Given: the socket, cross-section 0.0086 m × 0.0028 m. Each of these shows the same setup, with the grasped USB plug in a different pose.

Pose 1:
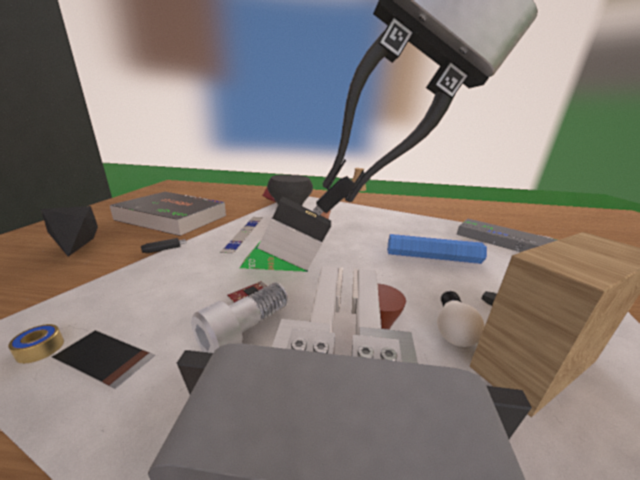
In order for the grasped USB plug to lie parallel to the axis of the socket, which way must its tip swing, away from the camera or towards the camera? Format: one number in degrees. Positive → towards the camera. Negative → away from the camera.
6
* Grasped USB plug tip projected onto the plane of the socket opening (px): (314, 216)
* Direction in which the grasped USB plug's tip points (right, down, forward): [-0.69, 0.59, 0.42]
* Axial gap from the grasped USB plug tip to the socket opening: 4 mm

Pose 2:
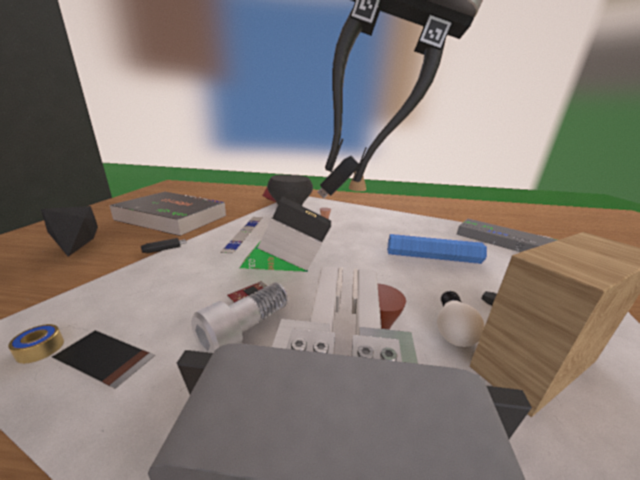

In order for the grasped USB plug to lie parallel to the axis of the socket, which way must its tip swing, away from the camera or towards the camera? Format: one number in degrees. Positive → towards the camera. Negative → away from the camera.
6
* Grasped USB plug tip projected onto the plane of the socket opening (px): (311, 213)
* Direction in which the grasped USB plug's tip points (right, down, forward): [-0.66, 0.62, 0.43]
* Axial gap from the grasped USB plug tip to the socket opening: 19 mm
